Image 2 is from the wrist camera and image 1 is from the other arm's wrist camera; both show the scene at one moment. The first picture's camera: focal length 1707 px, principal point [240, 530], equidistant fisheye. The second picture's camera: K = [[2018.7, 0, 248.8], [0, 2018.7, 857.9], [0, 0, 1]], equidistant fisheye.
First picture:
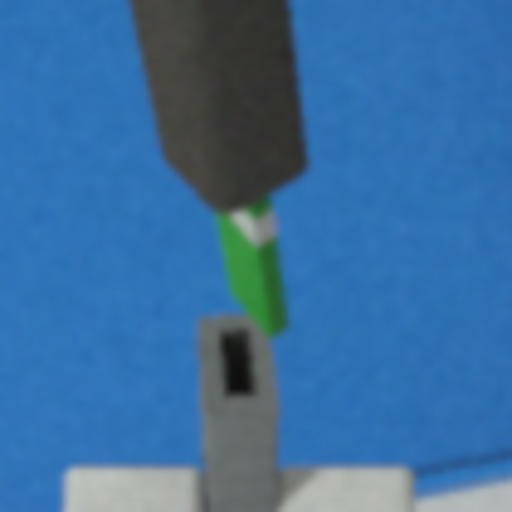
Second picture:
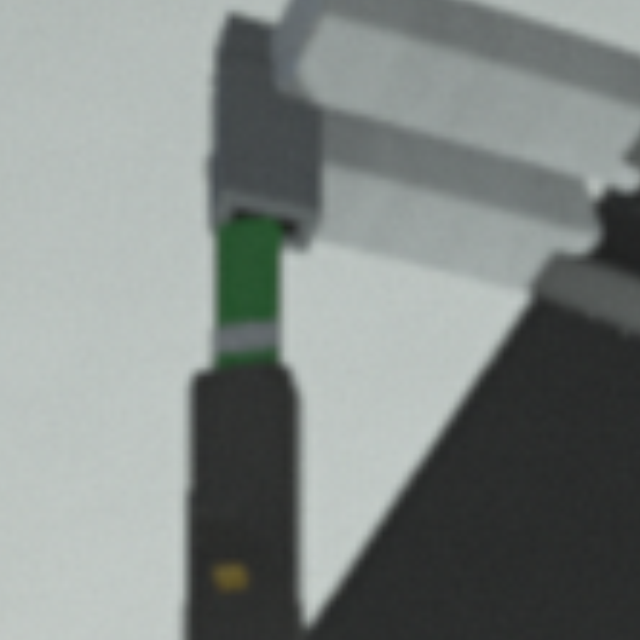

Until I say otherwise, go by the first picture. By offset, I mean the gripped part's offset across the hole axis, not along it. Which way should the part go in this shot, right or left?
It should go left.

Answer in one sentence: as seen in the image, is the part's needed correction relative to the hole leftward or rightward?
Its needed correction is leftward.

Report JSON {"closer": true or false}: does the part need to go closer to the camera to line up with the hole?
{"closer": true}

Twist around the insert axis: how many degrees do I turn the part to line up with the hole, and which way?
29°, clockwise

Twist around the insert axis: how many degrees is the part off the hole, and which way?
29°, counterclockwise

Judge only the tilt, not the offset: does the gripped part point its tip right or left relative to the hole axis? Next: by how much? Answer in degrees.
6° right

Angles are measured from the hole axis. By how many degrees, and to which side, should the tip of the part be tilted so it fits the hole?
6° to the left
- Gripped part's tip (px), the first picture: [260, 315]
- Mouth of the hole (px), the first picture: [237, 362]
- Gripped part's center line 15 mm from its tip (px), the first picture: [235, 165]
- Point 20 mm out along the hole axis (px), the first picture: [234, 151]
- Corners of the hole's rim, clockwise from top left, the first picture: [218, 330], [249, 328], [257, 395], [225, 397]
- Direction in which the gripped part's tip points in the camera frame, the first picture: [0.10, 0.48, 0.87]
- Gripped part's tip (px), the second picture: [247, 224]
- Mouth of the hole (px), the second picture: [264, 222]
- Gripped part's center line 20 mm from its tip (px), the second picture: [245, 439]
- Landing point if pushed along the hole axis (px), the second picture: [248, 202]
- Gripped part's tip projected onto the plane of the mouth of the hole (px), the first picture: [260, 338]

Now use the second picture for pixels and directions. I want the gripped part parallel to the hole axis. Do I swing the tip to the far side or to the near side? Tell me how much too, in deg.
6° to the far side

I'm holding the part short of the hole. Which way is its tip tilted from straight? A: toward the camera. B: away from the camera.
A
